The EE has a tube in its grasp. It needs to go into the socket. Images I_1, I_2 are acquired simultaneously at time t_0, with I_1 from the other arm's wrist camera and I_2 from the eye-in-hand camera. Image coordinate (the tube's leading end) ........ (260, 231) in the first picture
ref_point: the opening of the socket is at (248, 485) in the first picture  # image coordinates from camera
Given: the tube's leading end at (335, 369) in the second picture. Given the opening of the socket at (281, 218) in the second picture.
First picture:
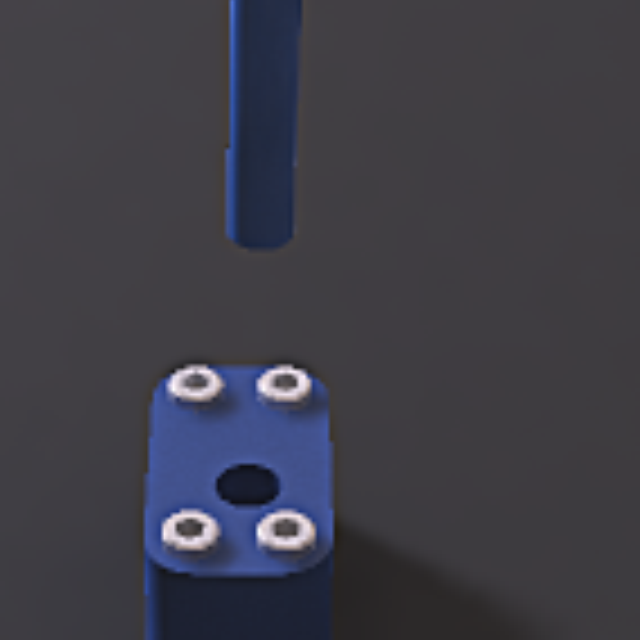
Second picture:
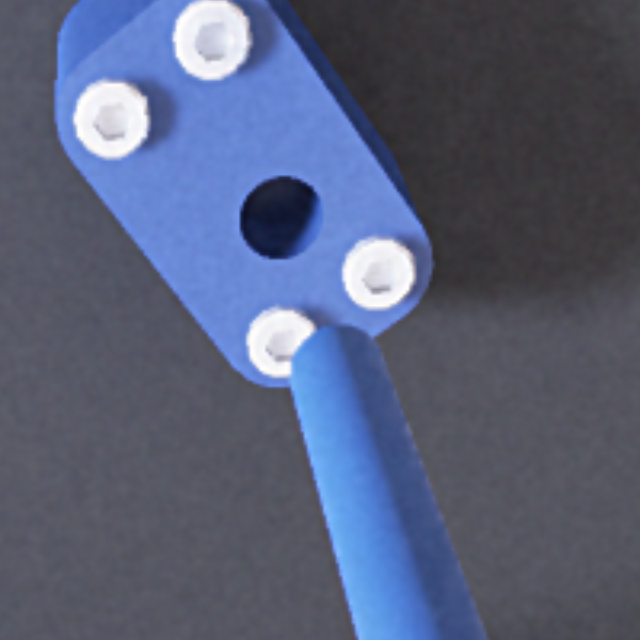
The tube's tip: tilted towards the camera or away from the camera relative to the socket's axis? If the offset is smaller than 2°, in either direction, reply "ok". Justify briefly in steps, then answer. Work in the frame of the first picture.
If it were straight, the tube would be seen about 55° from end-on
It's seen about 55° from end-on
Its tail end leans 55 - 55 = 0°
So: ok
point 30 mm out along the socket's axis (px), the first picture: (247, 283)
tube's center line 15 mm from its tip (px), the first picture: (263, 118)
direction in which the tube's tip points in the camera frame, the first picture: [-0.02, 0.82, 0.57]
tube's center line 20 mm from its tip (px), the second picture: (372, 484)
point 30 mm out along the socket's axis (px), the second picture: (313, 345)
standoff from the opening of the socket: 37.1 mm
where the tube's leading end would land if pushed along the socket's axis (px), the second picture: (292, 207)
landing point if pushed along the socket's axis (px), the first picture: (260, 484)
